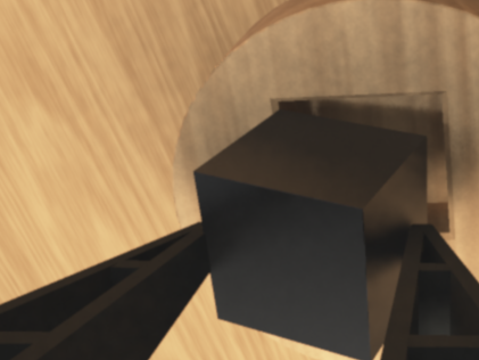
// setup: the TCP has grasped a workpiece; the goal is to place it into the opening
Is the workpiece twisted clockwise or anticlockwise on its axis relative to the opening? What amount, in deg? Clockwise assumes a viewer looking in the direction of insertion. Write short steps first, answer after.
Across its leading end, its midline runs from [286, 177] to [427, 207]
Matched to the opening, that would run from [287, 181] to [427, 203]
So it's rolled about 3° clockwise
Final answer: 3° clockwise

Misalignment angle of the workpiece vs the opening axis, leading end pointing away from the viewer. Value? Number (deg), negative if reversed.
-6

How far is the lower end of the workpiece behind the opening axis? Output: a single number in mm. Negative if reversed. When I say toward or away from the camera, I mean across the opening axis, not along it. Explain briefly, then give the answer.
Leading end at [354, 192], opening at [366, 172]
Gap along the axis ≈ 7.3 mm
Pushed straight in, it lands at [358, 176]
Its miss has a component of 5.2 px away from the viewer
Scale that way ≈ 3.73 px/mm
Offset = 5.2 / 3.73 = 1.4 mm
Final answer: 1.4

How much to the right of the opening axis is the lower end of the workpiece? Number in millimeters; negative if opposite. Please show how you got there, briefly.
Leading end at [354, 192], opening at [366, 172]
Gap along the axis ≈ 7.3 mm
Pushed straight in, it lands at [358, 176]
Its miss has a component of 7.1 px to the left
Scale that way ≈ 4.31 px/mm
Offset = 7.1 / 4.31 = 1.6 mm
Final answer: -1.6

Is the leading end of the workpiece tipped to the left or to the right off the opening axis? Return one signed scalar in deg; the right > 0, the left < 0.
19

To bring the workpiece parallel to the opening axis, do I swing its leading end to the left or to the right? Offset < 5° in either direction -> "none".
left
